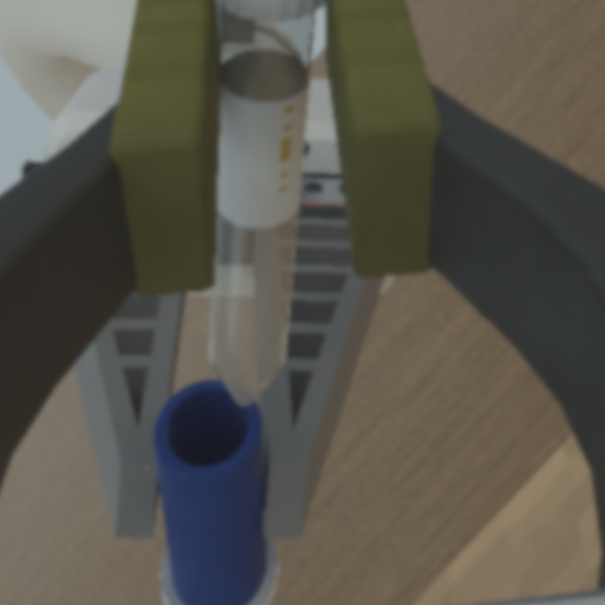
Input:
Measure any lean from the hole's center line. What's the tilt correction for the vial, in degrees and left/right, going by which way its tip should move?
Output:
5° right

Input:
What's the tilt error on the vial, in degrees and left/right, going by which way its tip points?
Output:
5° left

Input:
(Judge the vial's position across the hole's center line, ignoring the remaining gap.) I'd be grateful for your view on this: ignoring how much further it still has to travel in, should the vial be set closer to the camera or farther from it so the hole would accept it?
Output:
closer

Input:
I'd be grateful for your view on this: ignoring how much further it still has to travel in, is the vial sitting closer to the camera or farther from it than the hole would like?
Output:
farther

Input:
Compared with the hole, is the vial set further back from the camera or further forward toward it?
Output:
Further back

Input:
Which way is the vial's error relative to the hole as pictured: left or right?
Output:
Right

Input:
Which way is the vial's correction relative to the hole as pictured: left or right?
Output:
Left

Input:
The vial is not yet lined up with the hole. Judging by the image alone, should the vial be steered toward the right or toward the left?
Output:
Toward the left

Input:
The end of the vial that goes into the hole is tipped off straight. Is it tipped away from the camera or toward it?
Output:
toward

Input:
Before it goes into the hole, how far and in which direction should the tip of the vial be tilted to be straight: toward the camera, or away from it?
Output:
2° away from the camera

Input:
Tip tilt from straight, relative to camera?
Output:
2° toward the camera.
